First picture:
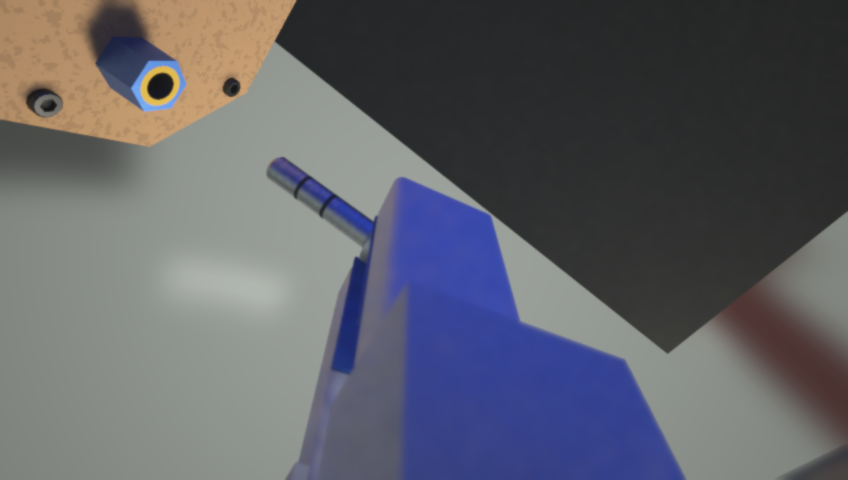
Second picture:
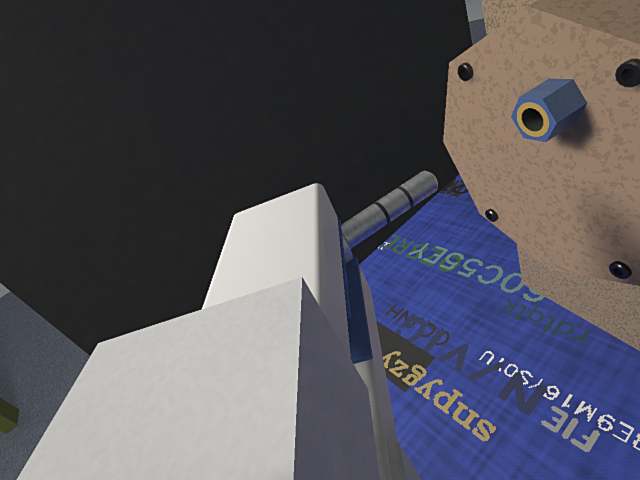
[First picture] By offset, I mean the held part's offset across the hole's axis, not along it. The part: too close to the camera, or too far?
Too far
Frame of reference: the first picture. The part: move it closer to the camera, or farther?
Closer
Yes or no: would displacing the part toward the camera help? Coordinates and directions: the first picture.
Yes
